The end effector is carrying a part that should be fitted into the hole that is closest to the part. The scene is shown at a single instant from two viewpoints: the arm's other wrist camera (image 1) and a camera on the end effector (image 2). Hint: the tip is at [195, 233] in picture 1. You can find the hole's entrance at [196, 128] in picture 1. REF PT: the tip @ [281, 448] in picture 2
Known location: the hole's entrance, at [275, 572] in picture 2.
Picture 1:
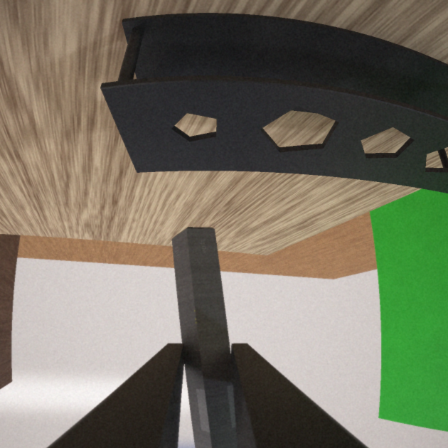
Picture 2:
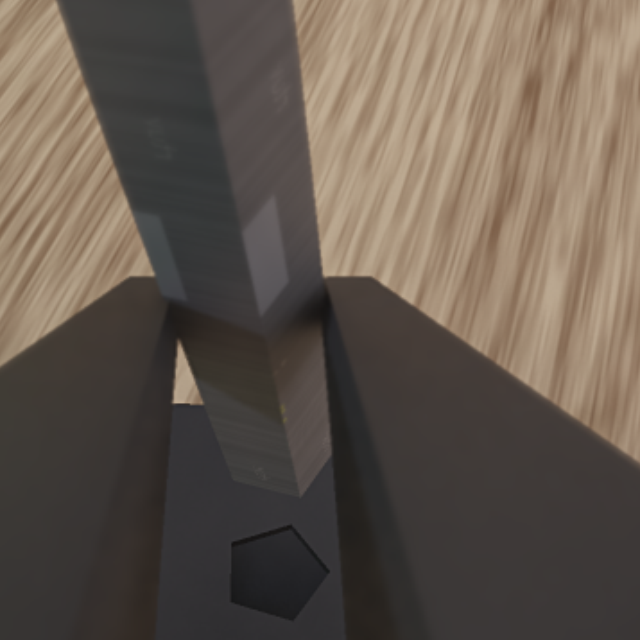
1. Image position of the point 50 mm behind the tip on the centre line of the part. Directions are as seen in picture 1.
[213, 394]
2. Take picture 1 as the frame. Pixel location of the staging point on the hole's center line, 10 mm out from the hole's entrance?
[195, 150]
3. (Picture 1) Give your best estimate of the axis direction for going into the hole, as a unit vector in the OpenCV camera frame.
[0.00, -0.98, 0.18]
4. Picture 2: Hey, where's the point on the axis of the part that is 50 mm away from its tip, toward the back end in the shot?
[229, 229]
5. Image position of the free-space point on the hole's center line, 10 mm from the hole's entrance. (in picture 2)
[276, 552]
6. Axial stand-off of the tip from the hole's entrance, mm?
38.2 mm
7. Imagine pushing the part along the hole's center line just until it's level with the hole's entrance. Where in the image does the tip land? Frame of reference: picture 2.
[275, 545]
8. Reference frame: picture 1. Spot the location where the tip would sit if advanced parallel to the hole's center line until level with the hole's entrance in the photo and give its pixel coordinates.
[196, 135]
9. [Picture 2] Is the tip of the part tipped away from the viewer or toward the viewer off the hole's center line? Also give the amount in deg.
away, 4 degrees
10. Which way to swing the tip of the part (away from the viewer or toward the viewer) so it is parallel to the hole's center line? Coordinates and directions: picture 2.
toward
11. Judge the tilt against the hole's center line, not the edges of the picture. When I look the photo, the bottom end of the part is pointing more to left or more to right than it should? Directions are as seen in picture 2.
right
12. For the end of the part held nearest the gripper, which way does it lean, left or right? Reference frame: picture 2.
left
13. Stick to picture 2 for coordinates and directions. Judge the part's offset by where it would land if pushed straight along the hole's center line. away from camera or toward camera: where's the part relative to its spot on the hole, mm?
away from camera, 4.7 mm
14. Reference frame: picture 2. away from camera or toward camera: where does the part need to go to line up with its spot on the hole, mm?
toward camera, 4.7 mm
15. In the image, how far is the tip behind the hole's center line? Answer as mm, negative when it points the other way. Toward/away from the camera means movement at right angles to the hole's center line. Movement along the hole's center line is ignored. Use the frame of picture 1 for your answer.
4.7
